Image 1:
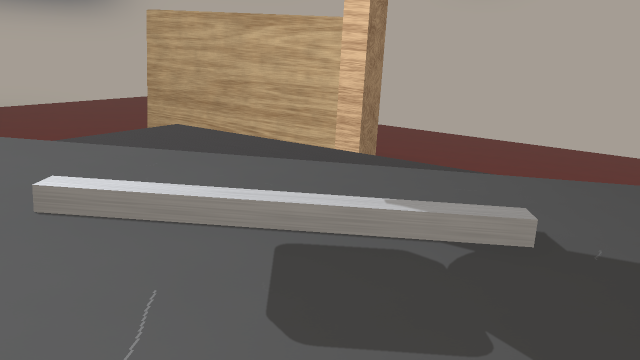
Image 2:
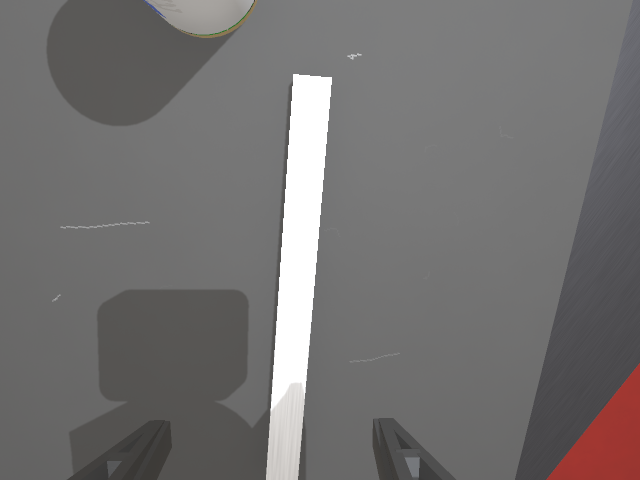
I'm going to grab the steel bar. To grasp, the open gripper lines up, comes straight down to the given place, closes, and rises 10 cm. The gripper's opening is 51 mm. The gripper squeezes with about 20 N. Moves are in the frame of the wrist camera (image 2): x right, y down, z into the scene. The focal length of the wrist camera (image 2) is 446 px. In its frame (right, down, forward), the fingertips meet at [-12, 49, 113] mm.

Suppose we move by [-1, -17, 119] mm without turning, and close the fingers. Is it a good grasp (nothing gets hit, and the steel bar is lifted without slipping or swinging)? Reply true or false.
true
